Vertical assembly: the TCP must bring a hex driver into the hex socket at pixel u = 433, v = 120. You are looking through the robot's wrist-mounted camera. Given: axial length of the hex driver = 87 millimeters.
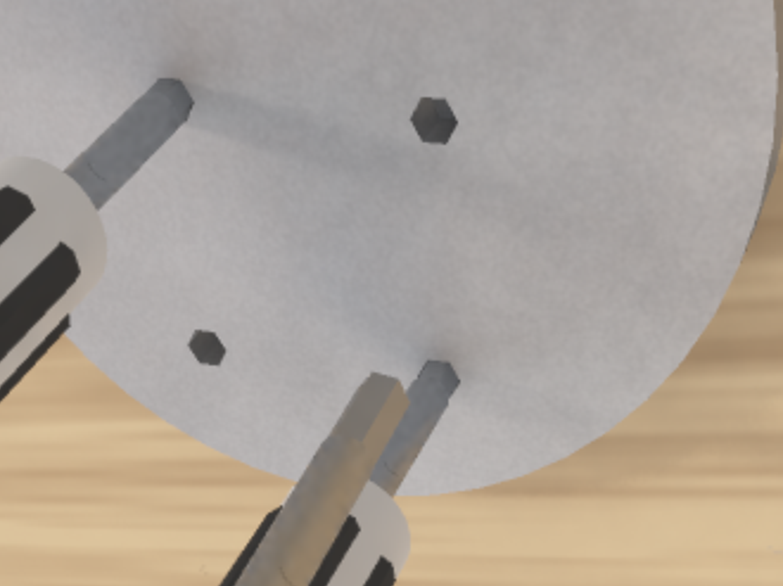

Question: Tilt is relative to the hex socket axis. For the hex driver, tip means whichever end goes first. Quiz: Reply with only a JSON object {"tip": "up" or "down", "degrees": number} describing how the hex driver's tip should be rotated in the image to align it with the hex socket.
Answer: {"tip": "down", "degrees": 3}
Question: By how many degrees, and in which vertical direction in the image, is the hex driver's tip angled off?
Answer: 3° up
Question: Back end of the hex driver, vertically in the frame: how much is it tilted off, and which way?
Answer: 3°, down
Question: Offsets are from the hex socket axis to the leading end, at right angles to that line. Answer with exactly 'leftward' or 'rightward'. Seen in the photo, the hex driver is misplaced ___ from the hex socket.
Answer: rightward
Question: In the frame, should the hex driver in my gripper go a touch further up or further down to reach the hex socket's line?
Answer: up
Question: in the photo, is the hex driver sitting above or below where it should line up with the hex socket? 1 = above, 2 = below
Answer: 2
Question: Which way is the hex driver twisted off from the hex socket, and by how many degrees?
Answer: Clockwise, 9°
